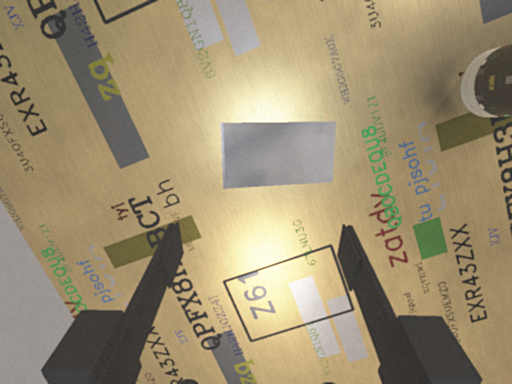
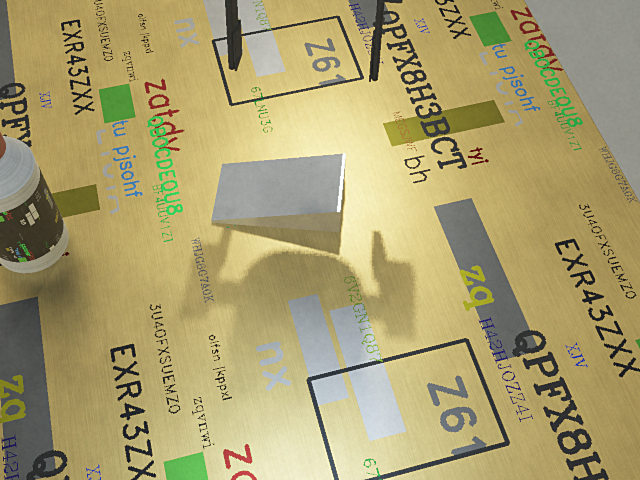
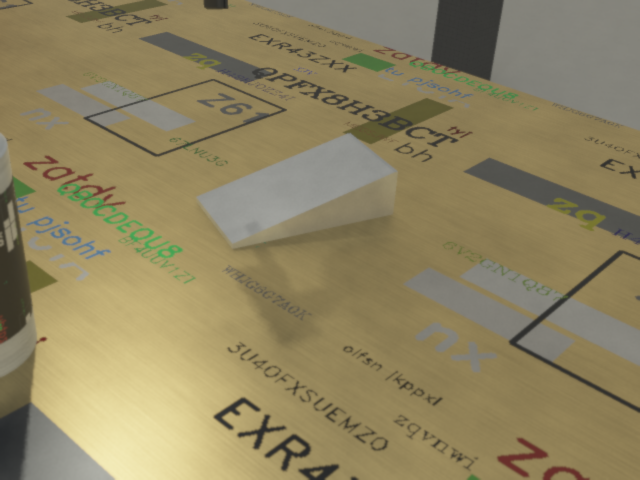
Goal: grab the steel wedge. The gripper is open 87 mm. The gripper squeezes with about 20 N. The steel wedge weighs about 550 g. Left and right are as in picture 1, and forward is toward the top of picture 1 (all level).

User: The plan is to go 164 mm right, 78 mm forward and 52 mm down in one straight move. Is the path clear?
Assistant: No.
